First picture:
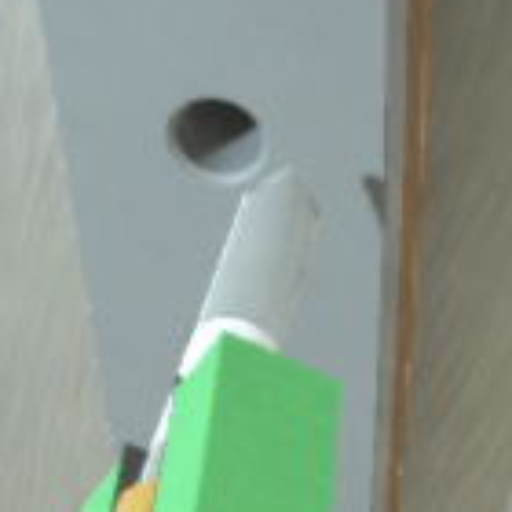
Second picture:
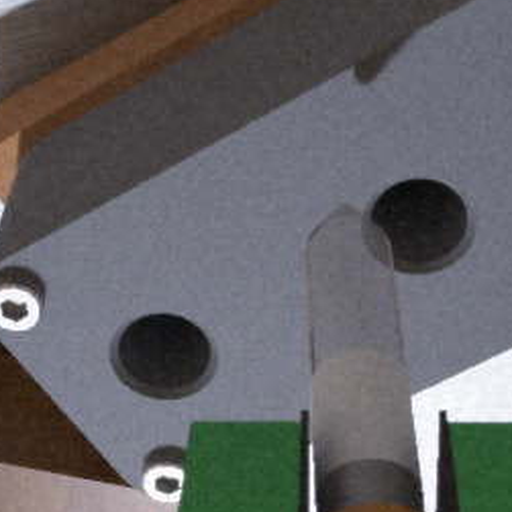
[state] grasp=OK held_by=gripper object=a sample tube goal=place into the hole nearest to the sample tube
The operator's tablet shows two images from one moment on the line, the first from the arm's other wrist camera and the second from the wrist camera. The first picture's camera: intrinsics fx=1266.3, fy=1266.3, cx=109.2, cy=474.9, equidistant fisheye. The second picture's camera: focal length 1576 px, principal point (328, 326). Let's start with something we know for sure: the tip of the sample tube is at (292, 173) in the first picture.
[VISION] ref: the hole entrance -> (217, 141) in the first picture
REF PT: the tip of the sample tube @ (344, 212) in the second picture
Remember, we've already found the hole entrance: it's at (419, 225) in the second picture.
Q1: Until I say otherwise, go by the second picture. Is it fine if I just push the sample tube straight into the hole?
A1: No. Swing the sample tube's back end 2 degrees left, pivoting on its tip. Shift the sample tube 8.1 mm right and 8.5 mm away from the camera. Then slide it straight in.
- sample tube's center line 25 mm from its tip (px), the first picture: (246, 316)
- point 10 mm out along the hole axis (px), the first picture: (199, 186)
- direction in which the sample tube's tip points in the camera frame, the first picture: [0.29, -0.75, 0.60]
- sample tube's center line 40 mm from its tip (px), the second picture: (365, 458)
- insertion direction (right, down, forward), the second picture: [0.00, -0.57, 0.82]
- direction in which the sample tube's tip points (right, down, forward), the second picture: [-0.04, -0.58, 0.82]
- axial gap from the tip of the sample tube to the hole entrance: 10.5 mm
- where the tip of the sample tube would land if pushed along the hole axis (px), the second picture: (343, 163)
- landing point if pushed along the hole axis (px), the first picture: (306, 125)
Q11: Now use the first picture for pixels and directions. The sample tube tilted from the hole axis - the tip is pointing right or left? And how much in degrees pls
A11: right, 1 degree
